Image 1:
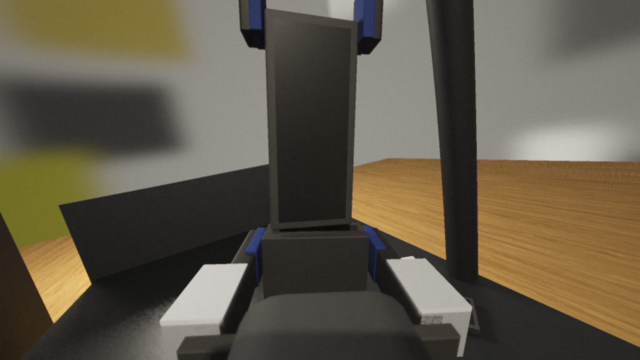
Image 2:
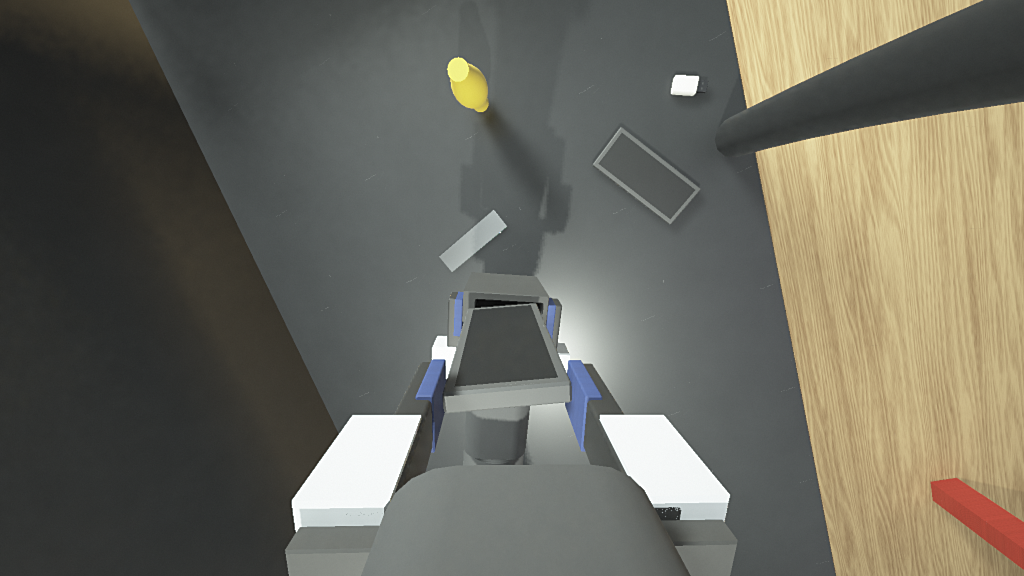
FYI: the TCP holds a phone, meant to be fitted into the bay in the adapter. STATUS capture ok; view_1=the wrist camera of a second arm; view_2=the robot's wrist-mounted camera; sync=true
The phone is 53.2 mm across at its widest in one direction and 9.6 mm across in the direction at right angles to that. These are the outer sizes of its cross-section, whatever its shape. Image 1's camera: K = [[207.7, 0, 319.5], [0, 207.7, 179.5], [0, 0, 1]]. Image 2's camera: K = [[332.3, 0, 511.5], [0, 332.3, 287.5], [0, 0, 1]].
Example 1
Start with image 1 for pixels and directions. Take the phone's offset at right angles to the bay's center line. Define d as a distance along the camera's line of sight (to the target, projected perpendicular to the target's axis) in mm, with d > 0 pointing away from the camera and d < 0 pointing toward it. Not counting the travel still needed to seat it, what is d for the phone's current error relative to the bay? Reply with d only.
-3.2
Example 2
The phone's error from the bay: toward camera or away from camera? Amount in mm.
Toward camera, 3.2 mm.
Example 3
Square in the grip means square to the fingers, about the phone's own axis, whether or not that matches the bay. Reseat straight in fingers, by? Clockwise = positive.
+6°
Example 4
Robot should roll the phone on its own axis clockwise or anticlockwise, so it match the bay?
clockwise
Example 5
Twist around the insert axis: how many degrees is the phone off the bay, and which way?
9°, counterclockwise
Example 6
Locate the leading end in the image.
(311, 225)
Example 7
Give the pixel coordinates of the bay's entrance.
(319, 228)
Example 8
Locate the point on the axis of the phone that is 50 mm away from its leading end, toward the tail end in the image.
(312, 149)
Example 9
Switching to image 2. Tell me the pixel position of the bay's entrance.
(509, 307)
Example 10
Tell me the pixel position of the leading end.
(502, 311)
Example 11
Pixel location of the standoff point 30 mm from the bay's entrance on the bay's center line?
(510, 319)
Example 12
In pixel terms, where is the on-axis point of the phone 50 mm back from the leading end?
(503, 334)
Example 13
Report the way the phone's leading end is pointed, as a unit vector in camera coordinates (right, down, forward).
[-0.05, -0.22, 0.97]
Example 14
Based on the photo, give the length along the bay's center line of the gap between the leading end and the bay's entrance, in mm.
3.3 mm
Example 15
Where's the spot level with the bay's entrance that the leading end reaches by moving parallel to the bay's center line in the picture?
(502, 310)
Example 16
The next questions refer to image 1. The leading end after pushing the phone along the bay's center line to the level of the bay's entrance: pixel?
(311, 230)
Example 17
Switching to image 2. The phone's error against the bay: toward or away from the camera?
Away
